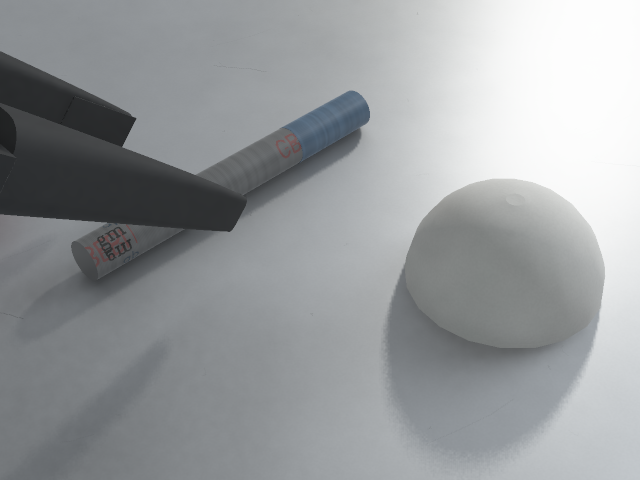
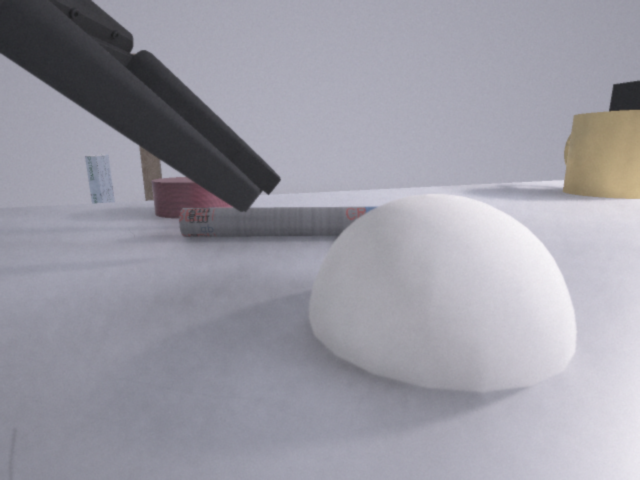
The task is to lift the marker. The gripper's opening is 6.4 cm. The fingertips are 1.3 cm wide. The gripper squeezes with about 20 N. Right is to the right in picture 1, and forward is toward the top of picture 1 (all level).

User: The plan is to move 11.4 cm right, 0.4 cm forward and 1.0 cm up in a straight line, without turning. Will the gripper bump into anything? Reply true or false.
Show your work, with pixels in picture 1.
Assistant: Path of the gripper's tip: (178, 169) to (487, 141)
Height above the table: 2.4 cm to 3.3 cm
After 7.4 cm, a finger hits the dome at (445, 208).
Answer: true
